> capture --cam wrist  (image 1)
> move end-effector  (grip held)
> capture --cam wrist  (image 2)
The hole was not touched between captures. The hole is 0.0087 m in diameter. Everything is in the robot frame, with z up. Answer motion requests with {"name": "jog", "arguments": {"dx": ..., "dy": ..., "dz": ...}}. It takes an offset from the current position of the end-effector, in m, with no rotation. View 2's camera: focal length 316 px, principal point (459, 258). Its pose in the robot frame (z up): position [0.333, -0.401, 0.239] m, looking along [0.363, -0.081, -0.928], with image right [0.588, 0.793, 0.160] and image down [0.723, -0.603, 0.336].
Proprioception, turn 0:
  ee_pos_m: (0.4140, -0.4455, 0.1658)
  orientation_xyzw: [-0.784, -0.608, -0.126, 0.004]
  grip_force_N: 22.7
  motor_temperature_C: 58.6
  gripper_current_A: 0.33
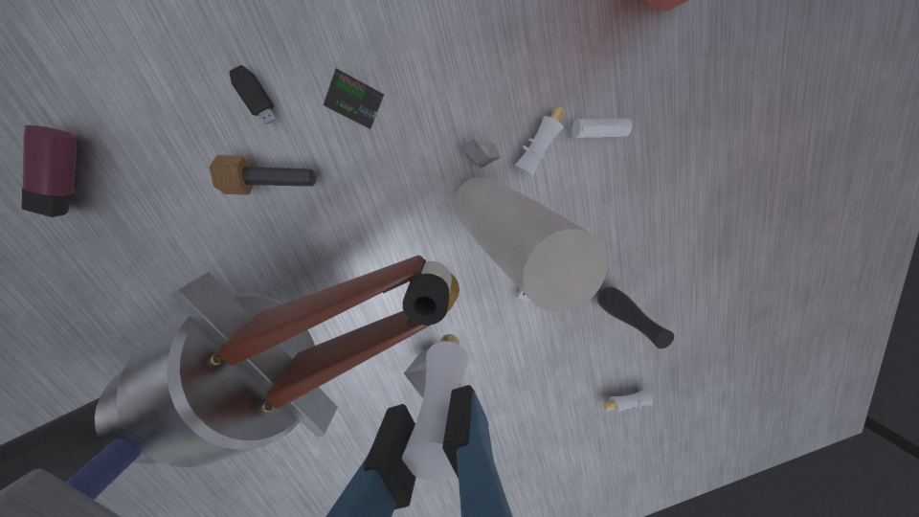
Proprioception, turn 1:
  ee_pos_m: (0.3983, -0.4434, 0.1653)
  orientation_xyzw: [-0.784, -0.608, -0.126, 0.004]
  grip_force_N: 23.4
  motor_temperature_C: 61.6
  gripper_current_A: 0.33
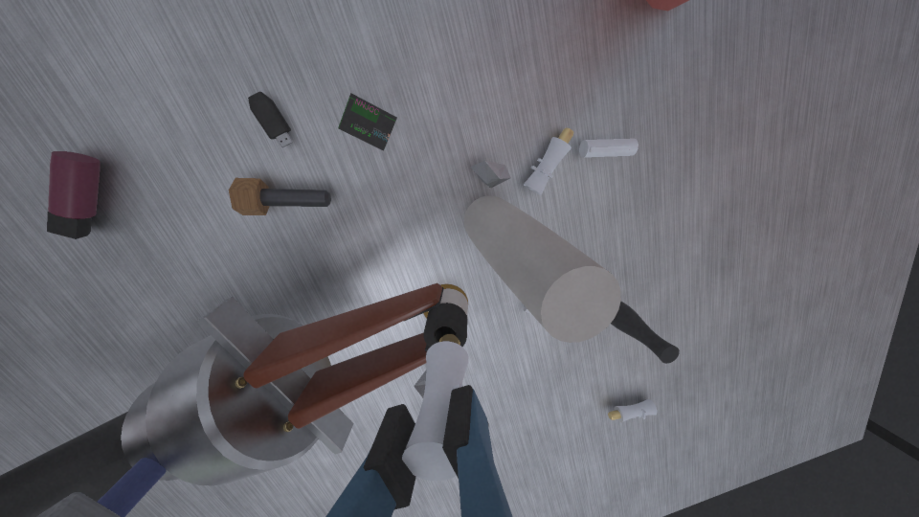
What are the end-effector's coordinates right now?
(0.3983, -0.4434, 0.1653)
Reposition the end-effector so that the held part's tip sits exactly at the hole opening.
{"name": "jog", "arguments": {"dx": -0.0018, "dy": -0.0007, "dz": -0.0020}}
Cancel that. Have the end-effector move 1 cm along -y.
{"name": "jog", "arguments": {"dx": 0.0000, "dy": -0.0100, "dz": 0.0000}}
